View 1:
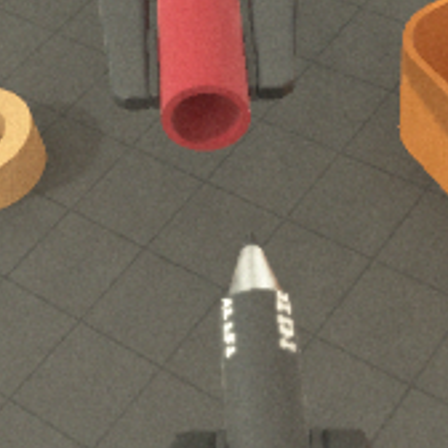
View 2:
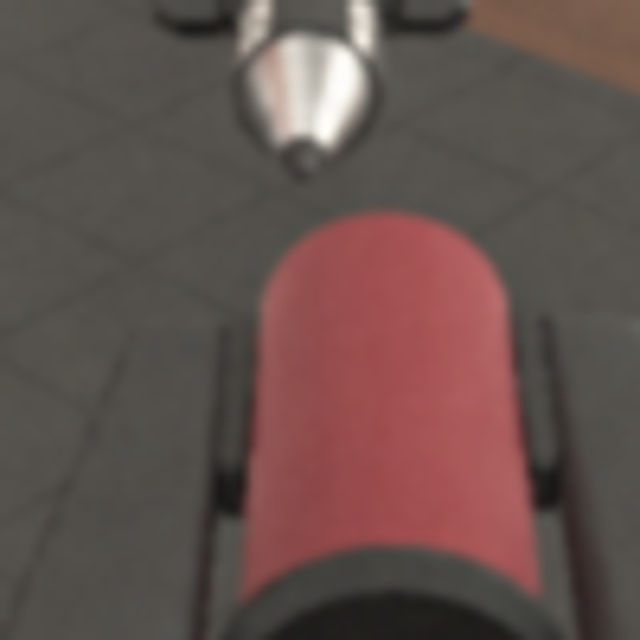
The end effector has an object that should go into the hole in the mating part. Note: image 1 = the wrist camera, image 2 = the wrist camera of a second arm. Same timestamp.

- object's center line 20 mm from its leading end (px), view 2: (306, 82)
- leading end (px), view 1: (249, 234)
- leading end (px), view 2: (302, 175)
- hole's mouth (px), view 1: (206, 119)
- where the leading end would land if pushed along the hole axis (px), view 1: (239, 123)
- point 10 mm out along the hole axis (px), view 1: (208, 156)
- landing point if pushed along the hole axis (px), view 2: (293, 344)
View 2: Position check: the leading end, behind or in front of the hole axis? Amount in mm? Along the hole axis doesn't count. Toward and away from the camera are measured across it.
behind, 2.0 mm
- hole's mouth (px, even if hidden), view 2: (383, 322)
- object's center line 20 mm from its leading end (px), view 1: (257, 322)
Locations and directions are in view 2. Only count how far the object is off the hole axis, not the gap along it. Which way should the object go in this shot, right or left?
It should go right.
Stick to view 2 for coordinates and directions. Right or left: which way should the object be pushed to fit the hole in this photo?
It should be pushed to the right.
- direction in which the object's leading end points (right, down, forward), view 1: [-0.07, -0.89, 0.46]
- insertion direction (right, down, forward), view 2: [-0.01, 0.48, -0.88]
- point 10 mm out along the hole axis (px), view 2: (382, 258)
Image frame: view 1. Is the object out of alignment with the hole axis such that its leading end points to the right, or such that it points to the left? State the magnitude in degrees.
0°
